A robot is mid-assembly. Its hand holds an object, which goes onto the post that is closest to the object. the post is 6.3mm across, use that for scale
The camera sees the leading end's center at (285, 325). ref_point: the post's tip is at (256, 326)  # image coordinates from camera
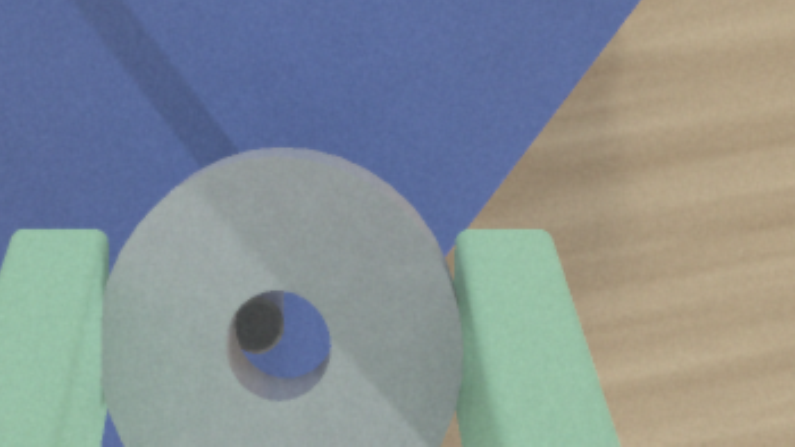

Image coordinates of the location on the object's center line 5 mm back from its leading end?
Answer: (280, 337)

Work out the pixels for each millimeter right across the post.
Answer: 8.8

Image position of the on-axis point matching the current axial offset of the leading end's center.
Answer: (255, 344)

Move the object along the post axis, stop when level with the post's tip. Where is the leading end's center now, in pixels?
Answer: (285, 308)

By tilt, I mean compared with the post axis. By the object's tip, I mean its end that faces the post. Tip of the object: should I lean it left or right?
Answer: Left.

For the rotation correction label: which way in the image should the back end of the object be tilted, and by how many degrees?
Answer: Right, 5°

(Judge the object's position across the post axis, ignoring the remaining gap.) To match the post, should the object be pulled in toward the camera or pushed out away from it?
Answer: Pushed out

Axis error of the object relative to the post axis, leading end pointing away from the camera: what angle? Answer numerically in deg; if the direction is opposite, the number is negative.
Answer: 1

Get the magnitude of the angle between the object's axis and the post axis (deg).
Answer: 5 deg
